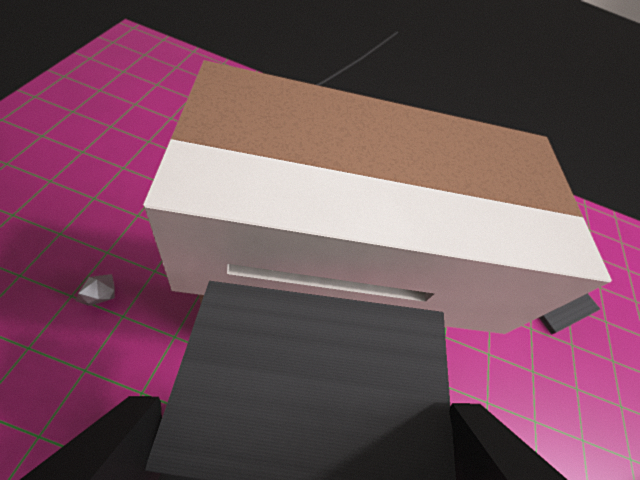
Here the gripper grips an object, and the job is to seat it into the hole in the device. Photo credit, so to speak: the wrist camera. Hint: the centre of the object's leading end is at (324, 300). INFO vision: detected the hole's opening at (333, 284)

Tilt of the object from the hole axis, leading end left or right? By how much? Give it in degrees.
Right, 4°
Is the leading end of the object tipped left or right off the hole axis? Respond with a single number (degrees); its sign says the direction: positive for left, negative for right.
-4
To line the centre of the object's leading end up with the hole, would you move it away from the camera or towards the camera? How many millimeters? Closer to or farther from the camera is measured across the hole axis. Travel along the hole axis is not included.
Away, 8 mm
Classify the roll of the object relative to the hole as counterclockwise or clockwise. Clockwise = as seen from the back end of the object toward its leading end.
Counterclockwise
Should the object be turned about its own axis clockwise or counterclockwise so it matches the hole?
Clockwise
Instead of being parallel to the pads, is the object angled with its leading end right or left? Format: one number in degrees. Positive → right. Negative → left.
6
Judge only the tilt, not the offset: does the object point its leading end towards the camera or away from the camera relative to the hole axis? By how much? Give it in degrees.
Away, 1°
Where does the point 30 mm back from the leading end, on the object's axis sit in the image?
(307, 429)
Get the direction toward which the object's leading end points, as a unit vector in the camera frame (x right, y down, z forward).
[0.13, -0.82, 0.56]
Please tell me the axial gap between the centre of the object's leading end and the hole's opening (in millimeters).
9 mm
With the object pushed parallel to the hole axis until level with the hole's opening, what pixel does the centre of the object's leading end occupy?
(325, 271)
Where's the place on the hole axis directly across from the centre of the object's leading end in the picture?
(332, 311)
